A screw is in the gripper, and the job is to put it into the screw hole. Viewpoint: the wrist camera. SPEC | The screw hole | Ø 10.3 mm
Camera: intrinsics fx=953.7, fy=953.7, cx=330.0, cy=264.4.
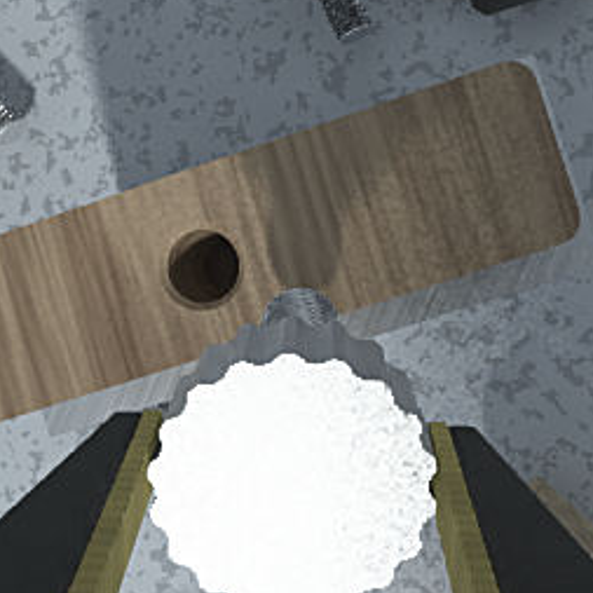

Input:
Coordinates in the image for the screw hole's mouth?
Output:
(201, 266)
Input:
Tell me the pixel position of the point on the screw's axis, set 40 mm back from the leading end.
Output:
(293, 476)
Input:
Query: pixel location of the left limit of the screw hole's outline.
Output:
(165, 266)
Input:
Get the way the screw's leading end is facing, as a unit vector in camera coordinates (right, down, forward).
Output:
[-0.01, -0.27, 0.96]
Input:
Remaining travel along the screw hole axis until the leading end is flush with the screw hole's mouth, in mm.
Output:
Can't tell exactly from nearly end-on: about 5 to 19 mm. A look from the side would help.
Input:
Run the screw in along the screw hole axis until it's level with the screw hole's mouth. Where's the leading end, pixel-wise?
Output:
(311, 318)
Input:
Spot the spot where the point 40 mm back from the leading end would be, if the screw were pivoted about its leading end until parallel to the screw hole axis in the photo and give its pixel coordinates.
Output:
(226, 355)
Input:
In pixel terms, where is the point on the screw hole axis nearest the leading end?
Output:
(181, 267)
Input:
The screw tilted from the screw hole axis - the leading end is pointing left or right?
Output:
Left
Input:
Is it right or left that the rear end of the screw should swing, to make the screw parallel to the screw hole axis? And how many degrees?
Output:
Left, 8°
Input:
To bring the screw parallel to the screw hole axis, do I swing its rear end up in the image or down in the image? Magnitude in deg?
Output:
Up, 15°
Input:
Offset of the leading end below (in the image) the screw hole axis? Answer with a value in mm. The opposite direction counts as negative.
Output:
7.0
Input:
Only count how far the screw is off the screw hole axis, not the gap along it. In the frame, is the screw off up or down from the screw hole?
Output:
down
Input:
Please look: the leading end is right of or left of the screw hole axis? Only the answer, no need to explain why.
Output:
Right
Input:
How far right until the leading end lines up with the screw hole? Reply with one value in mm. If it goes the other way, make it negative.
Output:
-15.4
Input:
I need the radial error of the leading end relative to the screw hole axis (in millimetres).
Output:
16.9 mm
